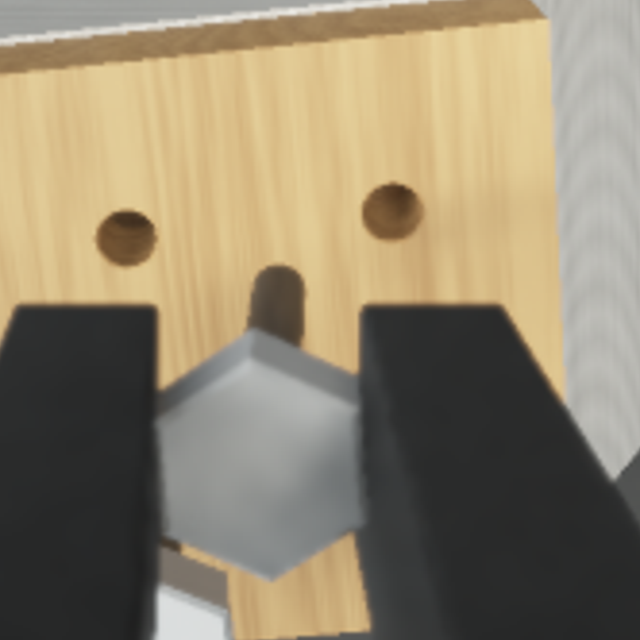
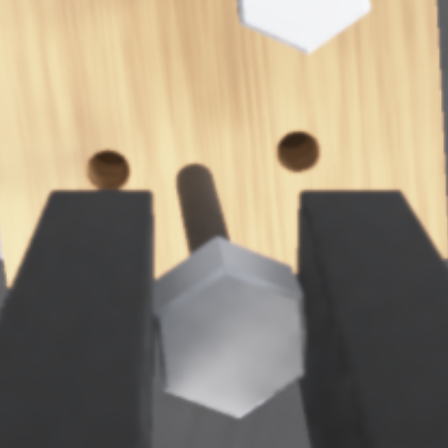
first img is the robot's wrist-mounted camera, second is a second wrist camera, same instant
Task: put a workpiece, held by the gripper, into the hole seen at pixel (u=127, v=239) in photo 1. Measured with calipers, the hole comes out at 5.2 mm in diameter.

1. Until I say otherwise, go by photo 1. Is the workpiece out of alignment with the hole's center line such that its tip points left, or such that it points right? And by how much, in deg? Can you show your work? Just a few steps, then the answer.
Tip at (278, 290)
30 mm back along its center line: (266, 414)
If it were straight, that would be at (297, 438)
The difference has a component of 31.2 px left
At about 15.21 px/mm, that's 31.2 / 15.21 = 2.1 mm
Its tail end leans asin(2.1 / 30) = 4° that way, so its tip points right
Answer: right, 4°
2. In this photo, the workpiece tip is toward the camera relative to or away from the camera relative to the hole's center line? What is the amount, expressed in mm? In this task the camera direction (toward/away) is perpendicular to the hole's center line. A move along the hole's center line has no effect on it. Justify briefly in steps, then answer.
Photo 1: tip at (278, 290), hole at (127, 239)
Photo 2: tip at (194, 181), hole at (297, 152)
Let g be the gap along the axis, d the offset away from photo 1's camera, and s the offset to the right in photo 1
s ≈ 12.7 mm
In photo 1 it looks 2.7 mm out along the axis: 0.3 g + 0.95 d - 0.12 s = 2.7
In photo 2 it looks -0.3 mm out along the axis: 0.28 g - 0.91 d - 0.29 s = -0.3
Solving: g = 13.1 mm, d = 0.3 mm
Answer: away, 0.3 mm
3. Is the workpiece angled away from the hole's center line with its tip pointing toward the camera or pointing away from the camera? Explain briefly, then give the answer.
If it were straight, the workpiece would be seen about 19° from end-on
It's seen about 16° from end-on
Its tail end leans 19 - 16 = 3° toward the camera, so its tip points away from the camera
Answer: away
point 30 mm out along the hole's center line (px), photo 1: (112, 363)
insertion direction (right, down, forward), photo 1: [0.00, -0.32, 0.95]
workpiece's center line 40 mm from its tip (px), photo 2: (231, 341)
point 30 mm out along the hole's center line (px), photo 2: (322, 231)
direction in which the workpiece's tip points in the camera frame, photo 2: [-0.07, -0.33, 0.94]
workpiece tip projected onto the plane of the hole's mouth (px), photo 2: (193, 150)
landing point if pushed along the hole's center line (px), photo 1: (272, 241)
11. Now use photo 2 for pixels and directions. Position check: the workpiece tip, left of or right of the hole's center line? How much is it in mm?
left, 12.5 mm
